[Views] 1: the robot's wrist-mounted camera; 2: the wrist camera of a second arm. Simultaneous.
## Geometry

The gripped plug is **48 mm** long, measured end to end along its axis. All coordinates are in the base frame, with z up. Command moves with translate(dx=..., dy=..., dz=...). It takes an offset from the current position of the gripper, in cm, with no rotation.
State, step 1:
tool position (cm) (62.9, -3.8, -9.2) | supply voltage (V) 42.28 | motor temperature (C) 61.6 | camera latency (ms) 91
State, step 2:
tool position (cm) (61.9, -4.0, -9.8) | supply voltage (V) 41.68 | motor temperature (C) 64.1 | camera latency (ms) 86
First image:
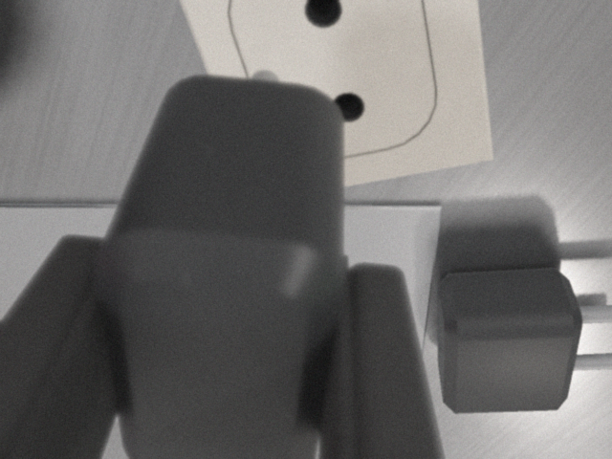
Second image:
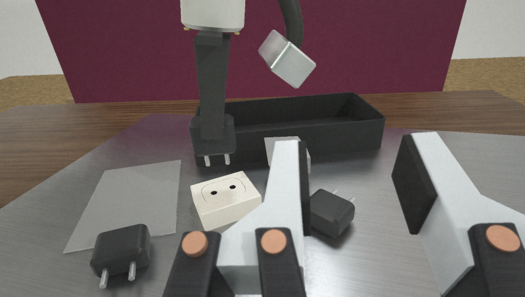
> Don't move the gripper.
translate(dx=0.0, dy=0.0, dz=0.0)

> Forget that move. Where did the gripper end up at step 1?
(62.9, -3.8, -9.2)
